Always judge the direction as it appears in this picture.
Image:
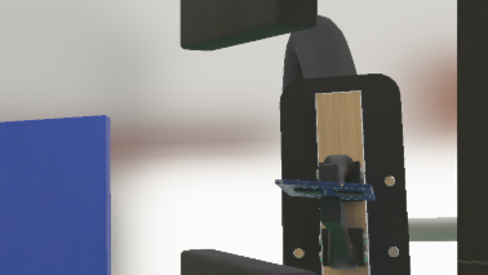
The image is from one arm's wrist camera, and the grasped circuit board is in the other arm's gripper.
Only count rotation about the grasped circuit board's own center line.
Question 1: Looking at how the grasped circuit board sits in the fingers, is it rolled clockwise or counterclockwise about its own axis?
clockwise
